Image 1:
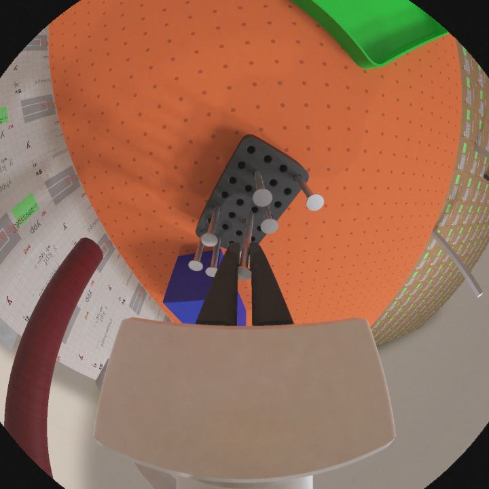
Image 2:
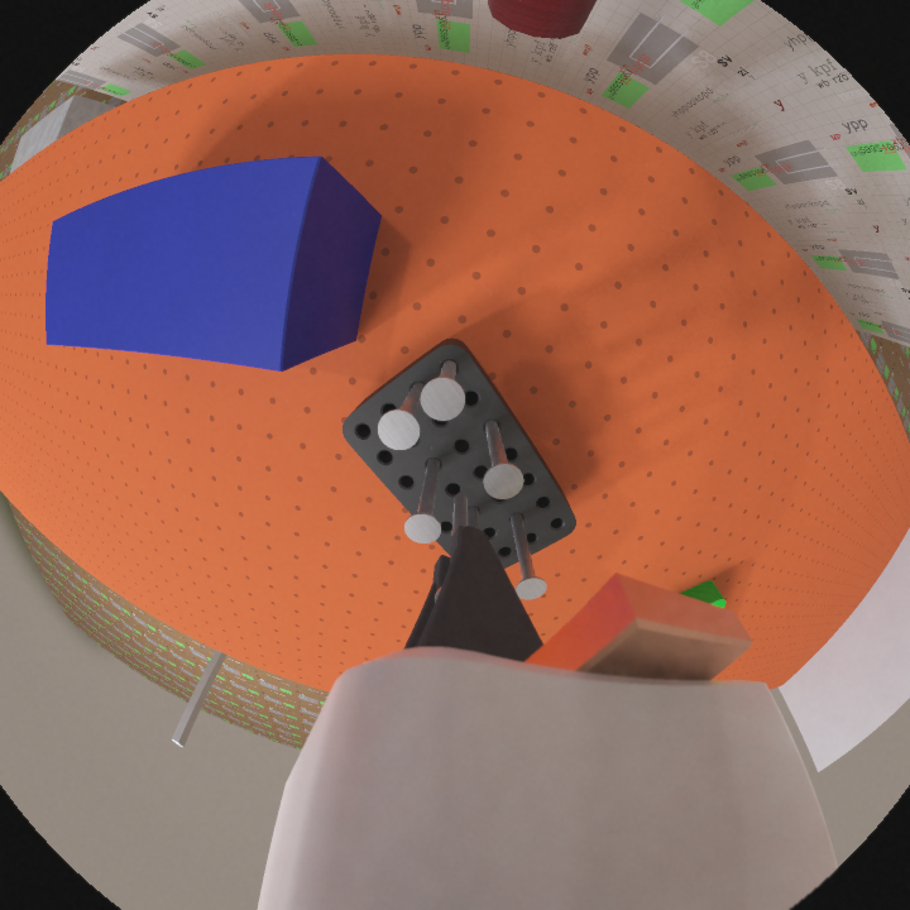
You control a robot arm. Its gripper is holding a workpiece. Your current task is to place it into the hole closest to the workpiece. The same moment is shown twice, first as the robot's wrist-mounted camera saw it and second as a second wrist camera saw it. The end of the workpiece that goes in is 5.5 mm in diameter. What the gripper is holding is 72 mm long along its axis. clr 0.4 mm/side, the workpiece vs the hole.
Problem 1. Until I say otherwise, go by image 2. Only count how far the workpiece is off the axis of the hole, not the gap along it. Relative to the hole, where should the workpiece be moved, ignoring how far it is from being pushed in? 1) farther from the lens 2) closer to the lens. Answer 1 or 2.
1
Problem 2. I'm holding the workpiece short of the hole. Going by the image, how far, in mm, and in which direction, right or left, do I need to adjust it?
3.4 mm, left
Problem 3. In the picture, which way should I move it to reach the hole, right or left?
left
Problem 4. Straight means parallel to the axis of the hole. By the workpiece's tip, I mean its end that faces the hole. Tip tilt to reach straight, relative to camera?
7° toward the camera.
